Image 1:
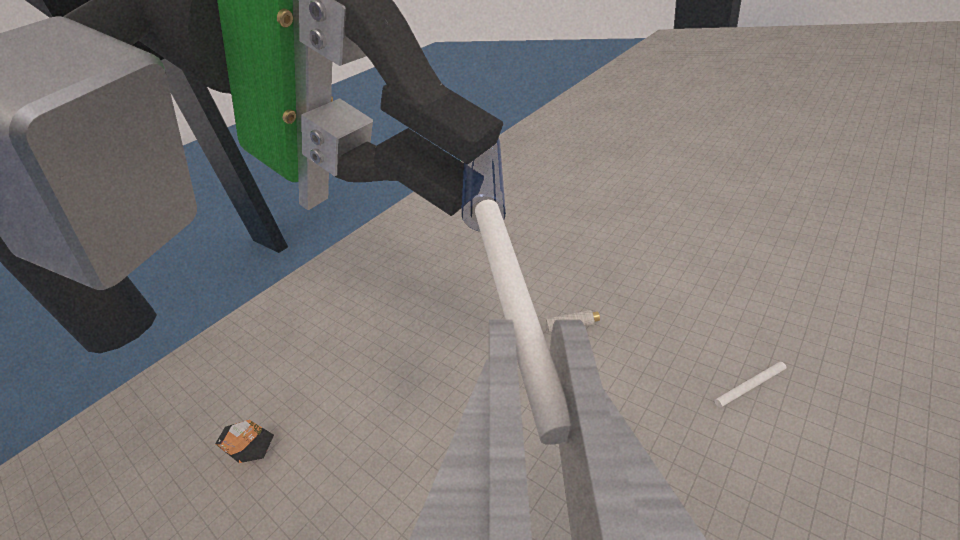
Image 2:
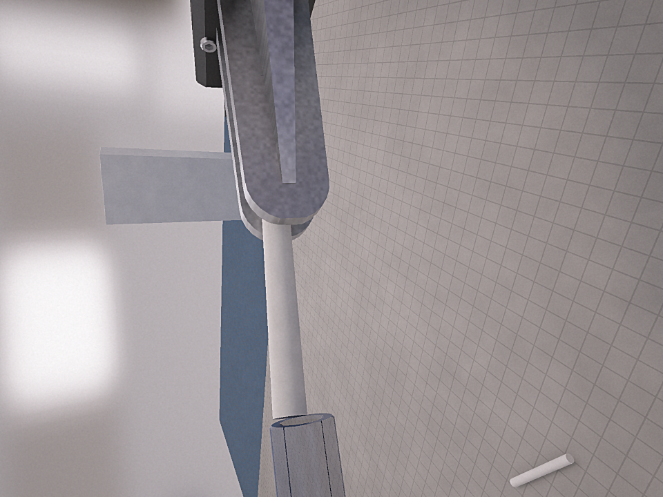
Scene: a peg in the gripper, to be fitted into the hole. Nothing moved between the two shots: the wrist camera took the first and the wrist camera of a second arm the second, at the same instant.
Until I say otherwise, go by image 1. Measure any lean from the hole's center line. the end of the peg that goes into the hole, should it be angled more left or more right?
right
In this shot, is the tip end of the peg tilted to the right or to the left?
It's tilted to the left.
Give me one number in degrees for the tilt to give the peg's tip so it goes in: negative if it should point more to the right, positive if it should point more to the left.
-10°
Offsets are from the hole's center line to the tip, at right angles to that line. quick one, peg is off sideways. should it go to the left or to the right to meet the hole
to the left
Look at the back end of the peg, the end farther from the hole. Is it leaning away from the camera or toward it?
Away
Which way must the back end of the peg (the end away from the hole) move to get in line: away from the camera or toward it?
Toward it
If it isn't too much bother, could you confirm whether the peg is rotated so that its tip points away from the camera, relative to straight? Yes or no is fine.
No
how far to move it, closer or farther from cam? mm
farther, 2 mm
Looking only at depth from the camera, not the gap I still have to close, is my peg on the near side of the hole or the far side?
It's on the near side.
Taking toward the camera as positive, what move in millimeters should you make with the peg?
-2 mm
